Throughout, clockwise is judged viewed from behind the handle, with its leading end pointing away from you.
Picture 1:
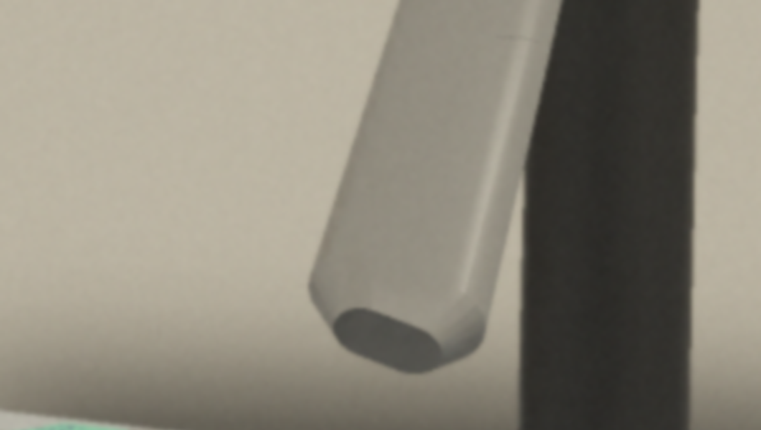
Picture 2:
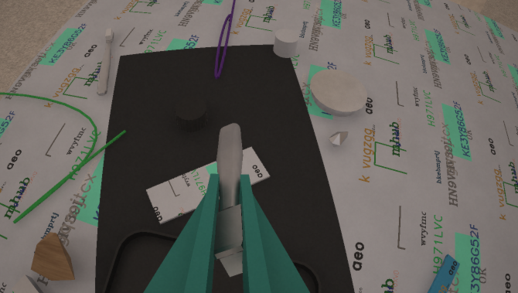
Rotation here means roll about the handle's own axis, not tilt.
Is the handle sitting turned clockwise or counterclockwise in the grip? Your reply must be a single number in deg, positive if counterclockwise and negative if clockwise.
24.3
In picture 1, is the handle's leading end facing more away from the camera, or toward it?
Toward
